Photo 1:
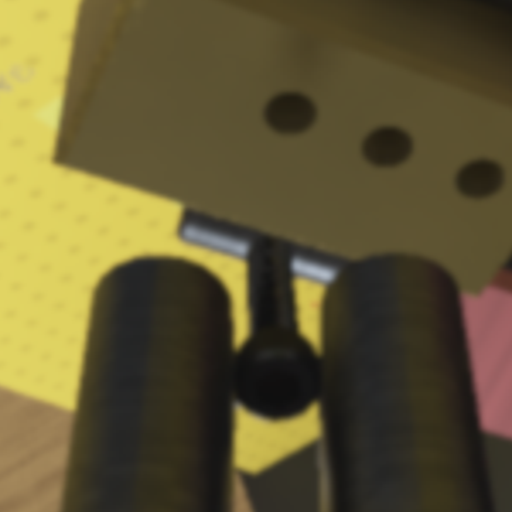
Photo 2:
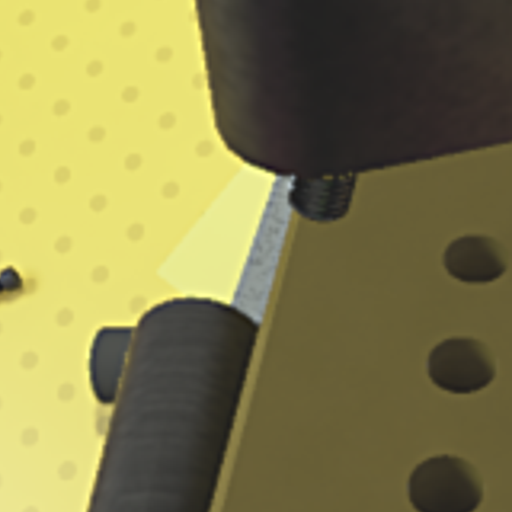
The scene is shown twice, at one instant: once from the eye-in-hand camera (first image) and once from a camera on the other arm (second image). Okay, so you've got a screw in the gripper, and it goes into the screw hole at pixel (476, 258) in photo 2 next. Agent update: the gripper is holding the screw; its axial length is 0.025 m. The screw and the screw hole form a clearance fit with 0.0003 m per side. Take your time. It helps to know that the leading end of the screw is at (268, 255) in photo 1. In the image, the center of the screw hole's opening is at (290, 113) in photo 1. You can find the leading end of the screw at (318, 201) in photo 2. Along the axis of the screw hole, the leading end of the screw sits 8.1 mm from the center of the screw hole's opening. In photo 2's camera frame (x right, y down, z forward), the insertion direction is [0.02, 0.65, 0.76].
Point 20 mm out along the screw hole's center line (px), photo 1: (296, 245)
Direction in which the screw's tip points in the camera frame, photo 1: [-0.06, -0.47, 0.88]
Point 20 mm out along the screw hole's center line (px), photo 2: (479, 67)
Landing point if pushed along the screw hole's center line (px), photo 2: (327, 271)
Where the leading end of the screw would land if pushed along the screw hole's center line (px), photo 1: (267, 204)
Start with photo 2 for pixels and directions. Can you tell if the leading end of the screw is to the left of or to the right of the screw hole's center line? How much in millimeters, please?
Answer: 12 mm left
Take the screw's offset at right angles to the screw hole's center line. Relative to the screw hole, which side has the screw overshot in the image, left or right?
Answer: Left
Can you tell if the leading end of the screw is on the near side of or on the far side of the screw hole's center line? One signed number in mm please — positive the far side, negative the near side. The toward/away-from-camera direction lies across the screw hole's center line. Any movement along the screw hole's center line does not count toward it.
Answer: -1
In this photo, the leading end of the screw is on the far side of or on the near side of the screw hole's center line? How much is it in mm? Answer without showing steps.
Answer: 1 mm to the near side
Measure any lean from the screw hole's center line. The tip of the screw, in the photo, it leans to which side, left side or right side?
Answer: left
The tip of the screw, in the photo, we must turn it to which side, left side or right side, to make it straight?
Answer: right
